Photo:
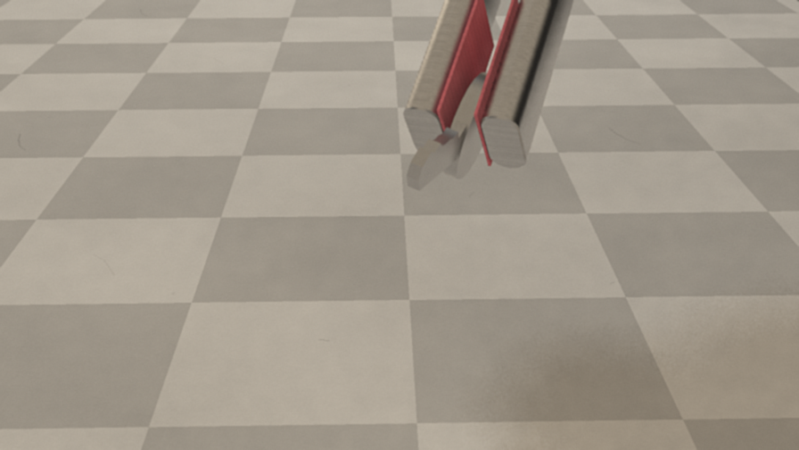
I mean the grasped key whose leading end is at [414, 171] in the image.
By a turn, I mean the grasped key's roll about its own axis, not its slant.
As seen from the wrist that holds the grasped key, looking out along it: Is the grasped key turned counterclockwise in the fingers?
yes

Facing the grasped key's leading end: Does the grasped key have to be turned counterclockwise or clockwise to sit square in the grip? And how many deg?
counterclockwise, 15°

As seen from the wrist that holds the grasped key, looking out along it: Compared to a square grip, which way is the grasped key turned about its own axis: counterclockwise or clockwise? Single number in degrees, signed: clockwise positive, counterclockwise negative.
-15
